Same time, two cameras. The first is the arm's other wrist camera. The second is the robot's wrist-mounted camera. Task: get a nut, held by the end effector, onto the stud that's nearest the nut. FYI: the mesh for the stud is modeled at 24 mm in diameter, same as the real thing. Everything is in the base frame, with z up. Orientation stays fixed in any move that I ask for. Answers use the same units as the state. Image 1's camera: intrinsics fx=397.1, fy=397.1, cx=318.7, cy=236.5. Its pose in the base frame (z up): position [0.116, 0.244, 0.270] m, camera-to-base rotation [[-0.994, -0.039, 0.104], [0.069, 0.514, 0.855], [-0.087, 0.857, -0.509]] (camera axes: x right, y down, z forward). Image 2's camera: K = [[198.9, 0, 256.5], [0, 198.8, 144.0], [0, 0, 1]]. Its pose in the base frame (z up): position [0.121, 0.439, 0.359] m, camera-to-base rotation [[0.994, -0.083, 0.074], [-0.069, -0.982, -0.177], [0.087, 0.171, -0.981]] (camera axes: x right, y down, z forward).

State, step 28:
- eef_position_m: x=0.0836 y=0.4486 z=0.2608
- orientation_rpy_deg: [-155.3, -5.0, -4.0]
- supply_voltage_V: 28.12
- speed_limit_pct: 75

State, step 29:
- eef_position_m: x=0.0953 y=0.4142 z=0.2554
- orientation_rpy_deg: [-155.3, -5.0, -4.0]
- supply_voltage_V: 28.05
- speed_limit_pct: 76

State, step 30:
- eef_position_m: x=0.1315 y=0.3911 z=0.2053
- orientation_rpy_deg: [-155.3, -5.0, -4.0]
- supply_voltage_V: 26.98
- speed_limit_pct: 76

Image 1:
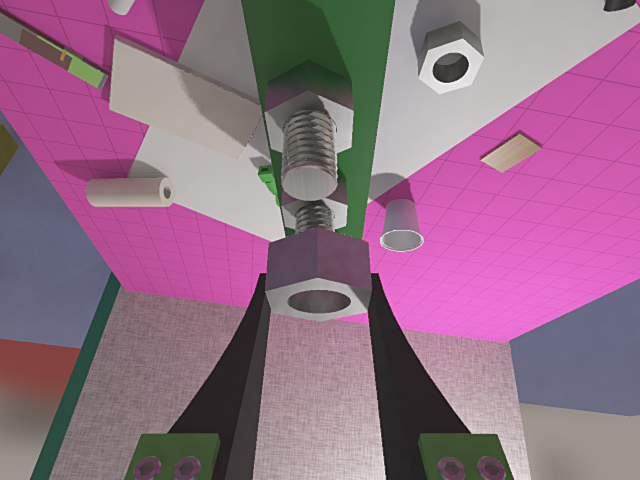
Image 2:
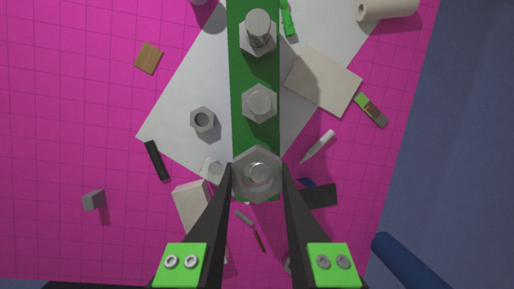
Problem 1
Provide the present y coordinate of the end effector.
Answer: 0.3911 m
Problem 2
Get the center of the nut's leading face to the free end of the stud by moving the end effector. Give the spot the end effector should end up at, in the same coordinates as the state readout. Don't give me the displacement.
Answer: x=0.1370 y=0.3780 z=0.1796
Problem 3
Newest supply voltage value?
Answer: 26.98 V
